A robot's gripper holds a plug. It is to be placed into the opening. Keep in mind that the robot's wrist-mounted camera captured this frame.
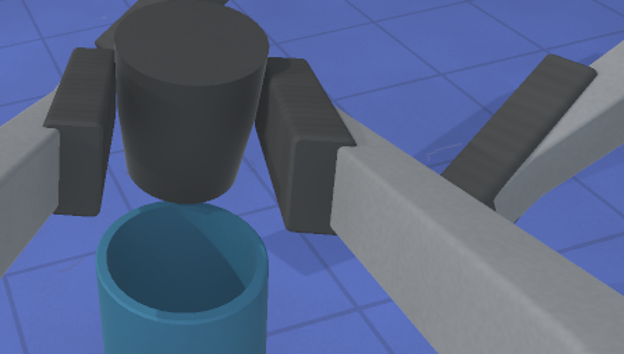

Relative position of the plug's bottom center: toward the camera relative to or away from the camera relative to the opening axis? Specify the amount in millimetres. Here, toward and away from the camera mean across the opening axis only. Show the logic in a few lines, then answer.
Bottom at (181, 164), opening at (180, 255)
Gap along the axis ≈ 2.7 mm
Pushed straight in, it lands at (181, 175)
Its miss has a component of 79.4 px away from the camera
Scale that way ≈ 3.76 px/mm
Offset = 79.4 / 3.76 = 21.1 mm
Final answer: away, 21.1 mm

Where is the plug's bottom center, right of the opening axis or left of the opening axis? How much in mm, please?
right, 0.7 mm

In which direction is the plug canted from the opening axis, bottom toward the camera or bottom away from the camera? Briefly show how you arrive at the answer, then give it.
If it were straight, the plug would be seen about 51° from end-on
It's seen about 48° from end-on
Its top leans 51 - 48 = 3° toward the camera, so its bottom points away from the camera
Final answer: away

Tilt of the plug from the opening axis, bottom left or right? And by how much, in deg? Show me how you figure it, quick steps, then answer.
Bottom at (181, 164)
20 mm back along its center line: (187, 80)
If it were straight, that would be at (178, 75)
The difference has a component of 9.0 px right
At about 5.7 px/mm, that's 9.0 / 5.7 = 1.6 mm
Its top leans asin(1.6 / 20) = 5° that way, so its bottom points left
Final answer: left, 5 degrees
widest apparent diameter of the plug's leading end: 111 px
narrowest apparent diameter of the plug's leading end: 74 px
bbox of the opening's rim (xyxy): [106, 205, 256, 313]
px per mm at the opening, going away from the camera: 4.2
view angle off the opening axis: 46 degrees
